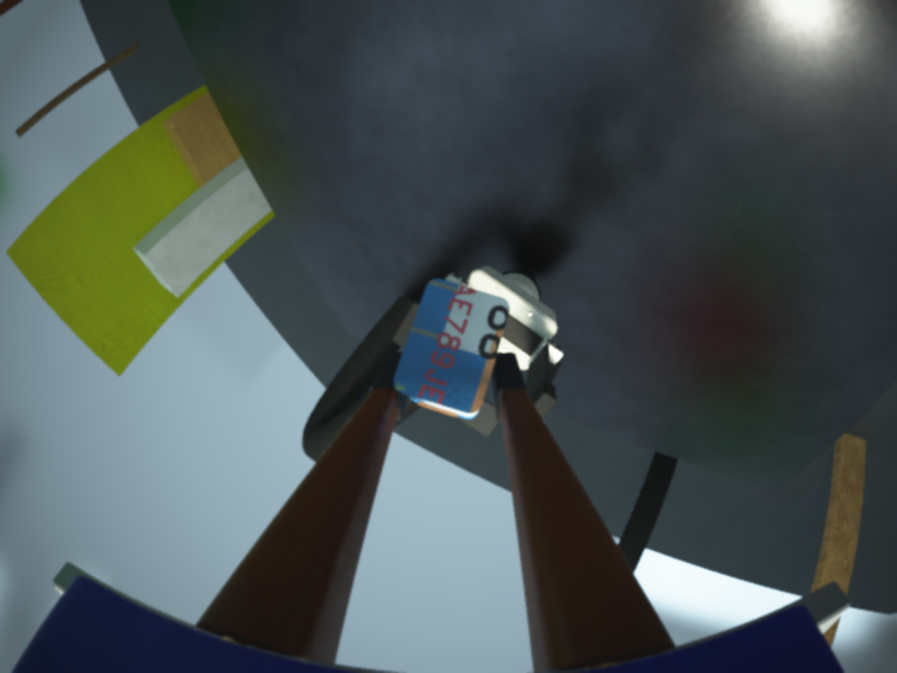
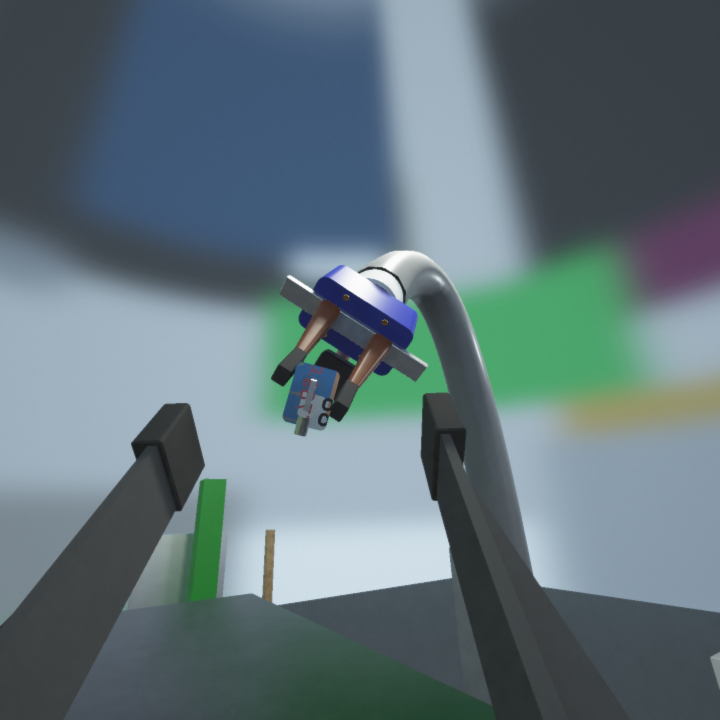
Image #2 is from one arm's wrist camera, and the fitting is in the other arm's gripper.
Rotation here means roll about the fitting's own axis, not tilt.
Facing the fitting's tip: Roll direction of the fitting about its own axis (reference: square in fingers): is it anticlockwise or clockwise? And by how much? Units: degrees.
17° anticlockwise

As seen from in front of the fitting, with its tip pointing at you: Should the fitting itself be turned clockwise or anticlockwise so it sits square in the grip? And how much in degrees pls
17° clockwise
